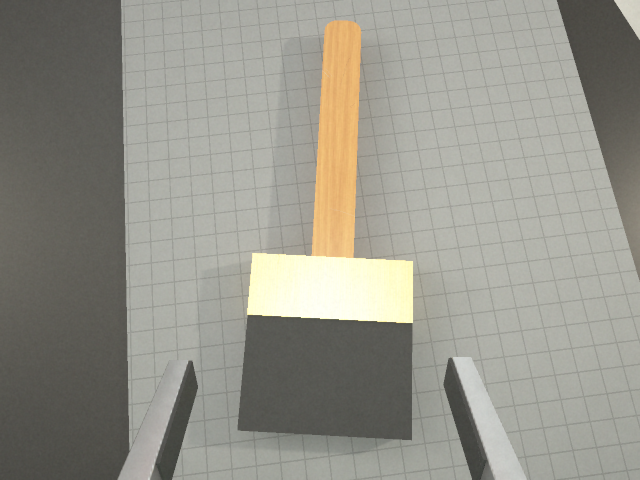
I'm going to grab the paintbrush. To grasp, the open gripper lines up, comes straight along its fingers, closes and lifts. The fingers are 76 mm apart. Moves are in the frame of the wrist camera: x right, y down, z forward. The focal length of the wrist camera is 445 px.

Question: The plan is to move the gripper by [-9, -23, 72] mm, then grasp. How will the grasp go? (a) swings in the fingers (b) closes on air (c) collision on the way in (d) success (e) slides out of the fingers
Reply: c
